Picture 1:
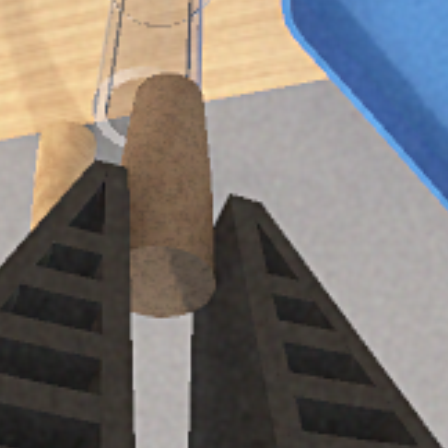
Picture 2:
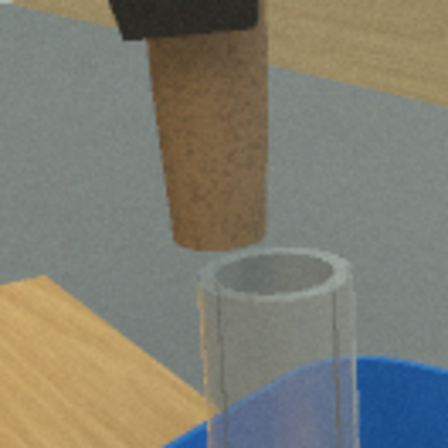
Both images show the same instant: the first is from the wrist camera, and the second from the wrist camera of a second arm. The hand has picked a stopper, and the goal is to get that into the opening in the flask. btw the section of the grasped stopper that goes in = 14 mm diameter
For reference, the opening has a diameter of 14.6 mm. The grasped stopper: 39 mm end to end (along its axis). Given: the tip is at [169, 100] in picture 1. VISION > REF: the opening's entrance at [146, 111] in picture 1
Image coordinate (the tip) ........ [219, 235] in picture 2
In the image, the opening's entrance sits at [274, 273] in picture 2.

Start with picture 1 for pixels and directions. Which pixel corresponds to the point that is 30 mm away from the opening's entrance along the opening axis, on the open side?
[136, 238]
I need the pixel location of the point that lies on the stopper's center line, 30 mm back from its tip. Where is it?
[162, 233]
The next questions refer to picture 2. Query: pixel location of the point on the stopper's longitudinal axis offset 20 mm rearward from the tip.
[209, 76]
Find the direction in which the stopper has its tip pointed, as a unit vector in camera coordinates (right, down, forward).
[0.07, 0.92, 0.37]
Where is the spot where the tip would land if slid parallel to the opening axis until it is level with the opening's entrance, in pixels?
[221, 268]
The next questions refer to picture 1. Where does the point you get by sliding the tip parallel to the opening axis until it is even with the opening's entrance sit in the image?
[170, 85]
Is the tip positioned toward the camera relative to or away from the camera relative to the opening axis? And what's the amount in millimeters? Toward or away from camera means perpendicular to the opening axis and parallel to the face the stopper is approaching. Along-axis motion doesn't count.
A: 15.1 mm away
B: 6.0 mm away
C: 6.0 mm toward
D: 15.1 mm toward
C
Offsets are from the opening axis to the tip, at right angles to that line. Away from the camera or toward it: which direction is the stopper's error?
Toward the camera.
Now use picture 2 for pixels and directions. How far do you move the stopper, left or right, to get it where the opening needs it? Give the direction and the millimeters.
6.5 mm right
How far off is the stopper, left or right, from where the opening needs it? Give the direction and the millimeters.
6.5 mm left
